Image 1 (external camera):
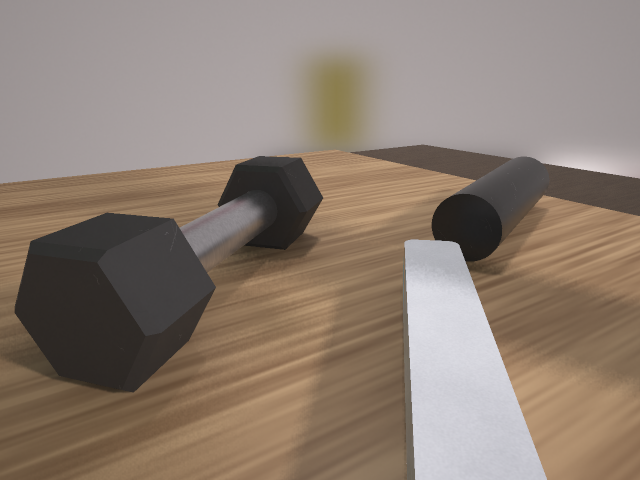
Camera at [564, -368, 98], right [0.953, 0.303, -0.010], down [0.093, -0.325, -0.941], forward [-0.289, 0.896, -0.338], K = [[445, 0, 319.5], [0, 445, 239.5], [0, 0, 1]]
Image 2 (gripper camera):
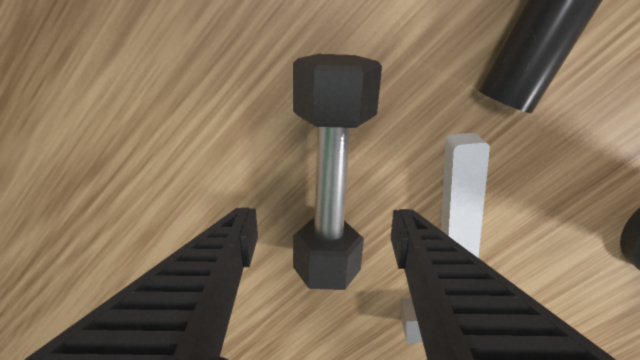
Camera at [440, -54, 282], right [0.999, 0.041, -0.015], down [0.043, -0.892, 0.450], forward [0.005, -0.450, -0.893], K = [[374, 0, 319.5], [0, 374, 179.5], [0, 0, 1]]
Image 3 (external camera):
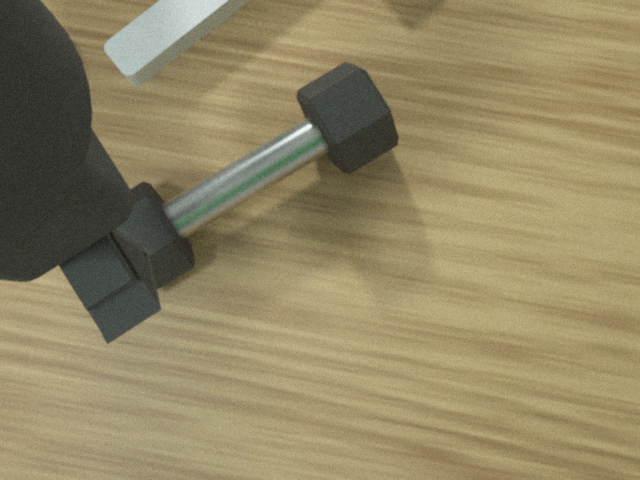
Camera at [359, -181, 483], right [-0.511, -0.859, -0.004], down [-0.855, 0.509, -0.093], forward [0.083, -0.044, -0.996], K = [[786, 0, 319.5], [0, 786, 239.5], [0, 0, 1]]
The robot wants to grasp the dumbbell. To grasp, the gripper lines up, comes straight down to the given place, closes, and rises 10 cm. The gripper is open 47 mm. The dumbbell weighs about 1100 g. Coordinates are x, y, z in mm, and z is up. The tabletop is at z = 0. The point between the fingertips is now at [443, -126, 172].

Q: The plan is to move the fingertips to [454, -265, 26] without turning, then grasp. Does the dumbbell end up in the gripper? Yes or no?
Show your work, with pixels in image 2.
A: Open fingertips: [303, 264] and [357, 265]
Their height above the table: 26 mm
Way in: a finger hits the dumbbell at [302, 280].
Answer: No

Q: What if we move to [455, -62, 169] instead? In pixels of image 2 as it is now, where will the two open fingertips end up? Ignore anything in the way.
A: [292, 27] and [460, 28]

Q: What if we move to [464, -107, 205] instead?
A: [315, 235] and [505, 237]

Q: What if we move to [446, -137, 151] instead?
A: [274, 215] and [388, 216]

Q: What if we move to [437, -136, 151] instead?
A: [252, 212] and [366, 213]
